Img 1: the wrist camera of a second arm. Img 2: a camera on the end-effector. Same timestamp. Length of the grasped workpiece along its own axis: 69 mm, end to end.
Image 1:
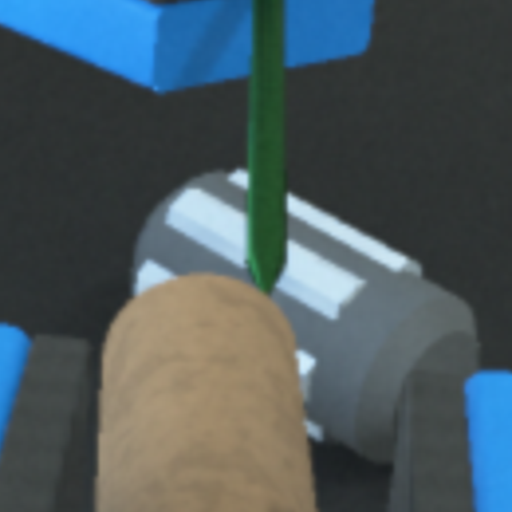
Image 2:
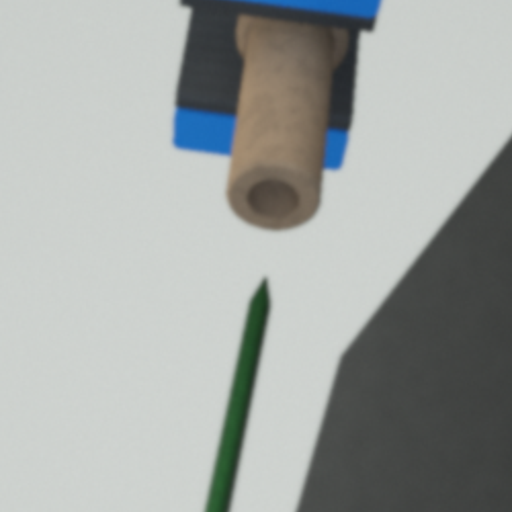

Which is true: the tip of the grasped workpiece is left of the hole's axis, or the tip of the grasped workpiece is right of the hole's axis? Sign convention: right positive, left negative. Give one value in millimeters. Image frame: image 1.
3.6
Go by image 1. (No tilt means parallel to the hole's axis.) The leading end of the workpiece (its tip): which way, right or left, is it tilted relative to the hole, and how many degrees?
Left, 3.2°
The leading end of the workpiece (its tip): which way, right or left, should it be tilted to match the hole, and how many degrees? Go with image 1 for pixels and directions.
Right, 3.2°
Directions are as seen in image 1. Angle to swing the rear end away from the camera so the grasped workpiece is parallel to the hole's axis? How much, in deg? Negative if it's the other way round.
3.4
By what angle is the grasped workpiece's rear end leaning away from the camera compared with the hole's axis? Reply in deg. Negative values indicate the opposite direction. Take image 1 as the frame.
-3.4
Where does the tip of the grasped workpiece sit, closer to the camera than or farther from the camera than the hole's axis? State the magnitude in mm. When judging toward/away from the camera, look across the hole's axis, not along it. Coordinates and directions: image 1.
Farther, 0.8 mm
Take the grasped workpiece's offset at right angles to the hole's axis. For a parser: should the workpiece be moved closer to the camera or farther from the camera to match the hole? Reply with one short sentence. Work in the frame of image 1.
It should be moved closer to the camera.
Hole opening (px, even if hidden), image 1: (200, 355)
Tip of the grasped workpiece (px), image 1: (265, 296)
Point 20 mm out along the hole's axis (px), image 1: (194, 182)
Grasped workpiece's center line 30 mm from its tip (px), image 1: (268, 52)
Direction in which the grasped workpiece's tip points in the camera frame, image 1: [0.02, 0.42, -0.91]
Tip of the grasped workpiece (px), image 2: (265, 276)
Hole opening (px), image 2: (273, 199)
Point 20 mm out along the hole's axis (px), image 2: (254, 355)
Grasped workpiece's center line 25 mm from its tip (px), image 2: (220, 493)
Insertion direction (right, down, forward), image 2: [0.11, -0.83, 0.55]
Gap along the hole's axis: 7.1 mm
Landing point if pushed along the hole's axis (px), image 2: (271, 225)
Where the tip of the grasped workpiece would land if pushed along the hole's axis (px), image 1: (272, 364)
